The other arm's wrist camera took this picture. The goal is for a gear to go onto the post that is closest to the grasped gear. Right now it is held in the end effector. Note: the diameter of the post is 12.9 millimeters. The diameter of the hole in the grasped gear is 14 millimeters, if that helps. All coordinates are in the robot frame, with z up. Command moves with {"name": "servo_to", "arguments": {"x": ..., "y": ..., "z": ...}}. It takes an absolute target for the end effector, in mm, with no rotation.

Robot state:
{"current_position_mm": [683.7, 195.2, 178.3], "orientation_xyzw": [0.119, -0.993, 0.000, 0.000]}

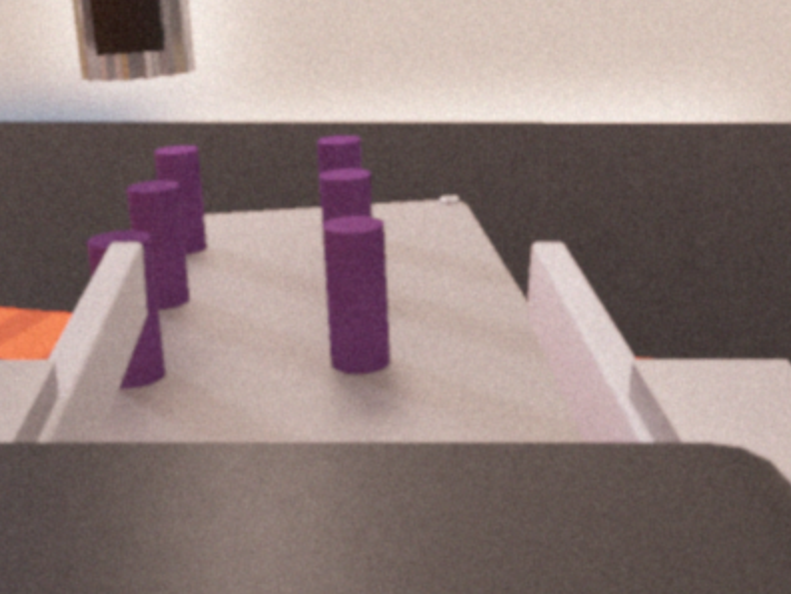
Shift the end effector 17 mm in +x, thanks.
{"name": "servo_to", "arguments": {"x": 700.7, "y": 195.2, "z": 178.3}}
